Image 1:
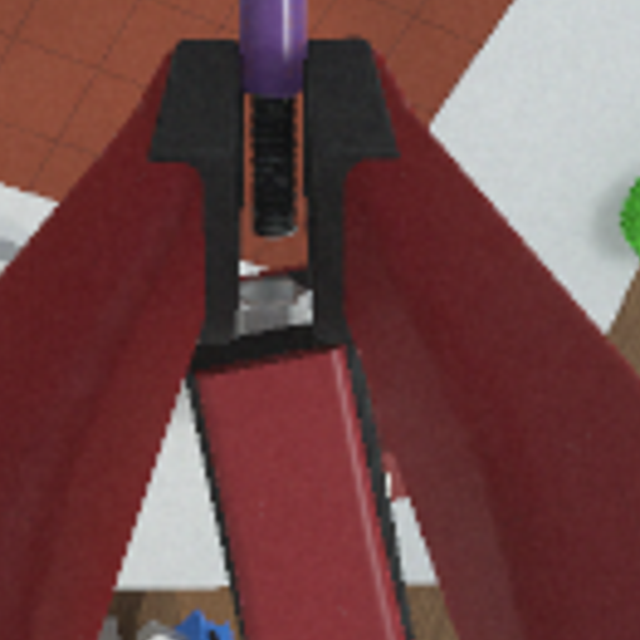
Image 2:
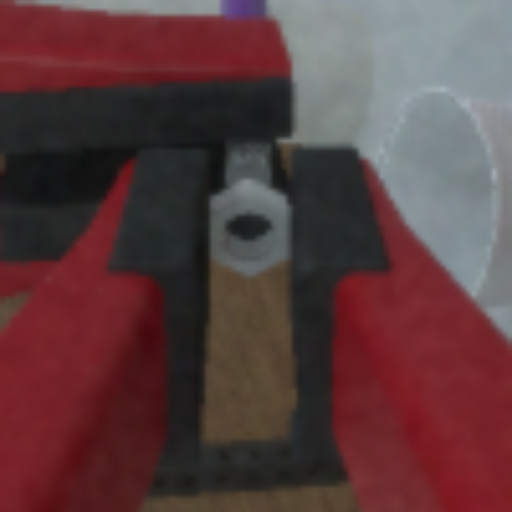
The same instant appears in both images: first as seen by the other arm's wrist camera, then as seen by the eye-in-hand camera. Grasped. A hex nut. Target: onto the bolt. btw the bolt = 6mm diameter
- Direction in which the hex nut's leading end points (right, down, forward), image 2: [-0.02, -0.39, 0.92]
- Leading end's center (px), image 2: x=248, y=216
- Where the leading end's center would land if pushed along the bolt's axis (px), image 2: x=247, y=185
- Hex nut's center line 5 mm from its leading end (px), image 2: x=249, y=237
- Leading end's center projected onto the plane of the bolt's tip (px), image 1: x=267, y=230
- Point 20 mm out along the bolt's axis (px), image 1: x=275, y=383
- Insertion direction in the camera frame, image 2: [-0.02, -0.39, 0.92]
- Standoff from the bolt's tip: 7.9 mm
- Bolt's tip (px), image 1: x=274, y=230
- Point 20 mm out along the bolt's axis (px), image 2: x=249, y=262
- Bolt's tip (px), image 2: x=247, y=179
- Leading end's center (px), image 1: x=267, y=291
